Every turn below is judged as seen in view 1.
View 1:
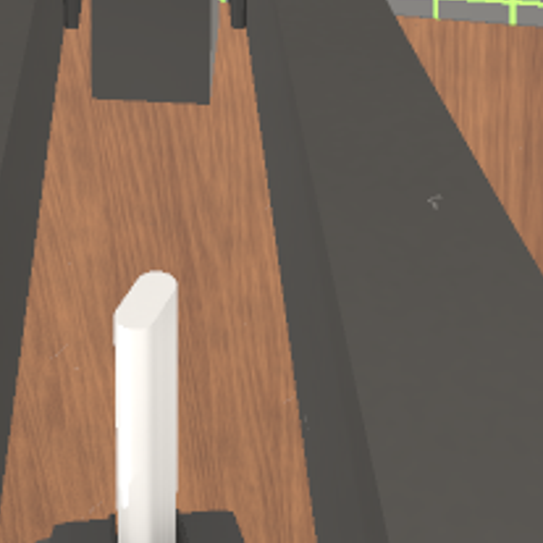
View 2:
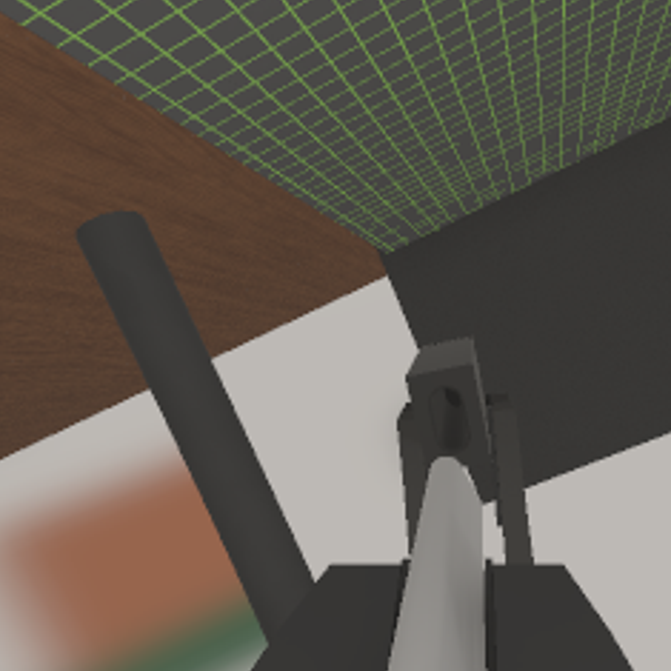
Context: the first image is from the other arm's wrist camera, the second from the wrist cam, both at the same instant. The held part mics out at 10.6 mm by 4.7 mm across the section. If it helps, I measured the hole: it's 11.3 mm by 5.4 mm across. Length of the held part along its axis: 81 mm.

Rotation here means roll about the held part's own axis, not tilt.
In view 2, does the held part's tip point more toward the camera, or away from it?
Away
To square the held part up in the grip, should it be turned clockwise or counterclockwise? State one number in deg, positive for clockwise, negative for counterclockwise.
-29
